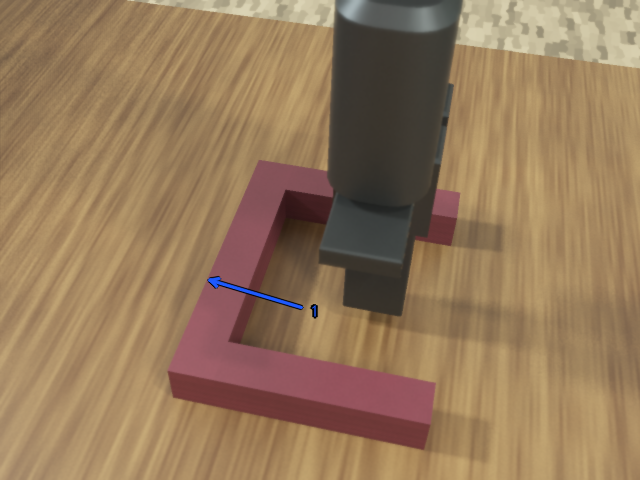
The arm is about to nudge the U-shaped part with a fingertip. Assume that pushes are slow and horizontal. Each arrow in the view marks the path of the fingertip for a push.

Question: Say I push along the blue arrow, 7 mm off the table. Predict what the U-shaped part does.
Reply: It slides, and turns clockwise by about 10° (seen from above).
